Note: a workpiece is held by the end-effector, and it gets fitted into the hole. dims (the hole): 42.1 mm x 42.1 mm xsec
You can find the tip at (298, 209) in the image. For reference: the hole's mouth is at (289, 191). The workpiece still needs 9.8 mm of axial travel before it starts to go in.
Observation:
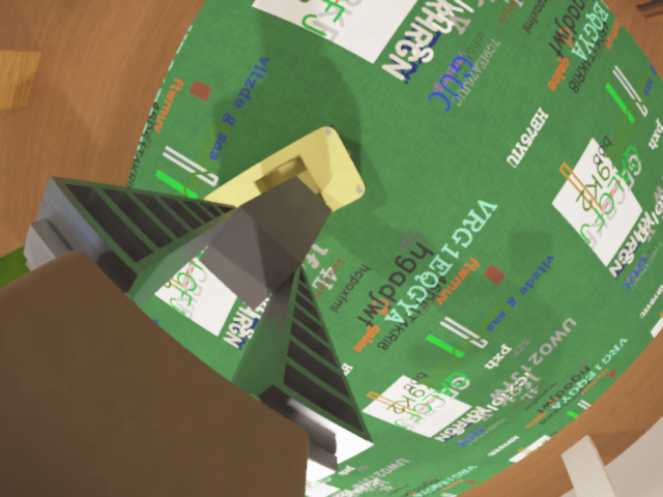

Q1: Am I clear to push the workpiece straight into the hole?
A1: Not yet. Swing the workpiece's tail end 7° to the right and 2° toward the top of the picture, pivoting on its tip. Twist it 18° clockwise, as seen from its tail end. Move the workpiece 8 mm to the left and 13 mm toward the top of the picture. Then guide it straight in.

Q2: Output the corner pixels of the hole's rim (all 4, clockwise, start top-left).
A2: (253, 181), (299, 155), (325, 202), (279, 226)

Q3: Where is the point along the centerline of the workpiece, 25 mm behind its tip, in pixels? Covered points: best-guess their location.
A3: (289, 218)

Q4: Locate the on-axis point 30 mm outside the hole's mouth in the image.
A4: (282, 197)

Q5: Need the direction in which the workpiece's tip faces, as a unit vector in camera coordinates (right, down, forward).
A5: [0.14, -0.35, 0.93]

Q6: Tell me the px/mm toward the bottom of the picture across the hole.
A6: 1.3

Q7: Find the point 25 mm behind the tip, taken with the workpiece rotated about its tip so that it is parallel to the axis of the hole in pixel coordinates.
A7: (293, 217)

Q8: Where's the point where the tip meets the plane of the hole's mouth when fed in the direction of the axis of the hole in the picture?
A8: (299, 207)

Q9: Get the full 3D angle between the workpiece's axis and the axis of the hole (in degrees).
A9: 7
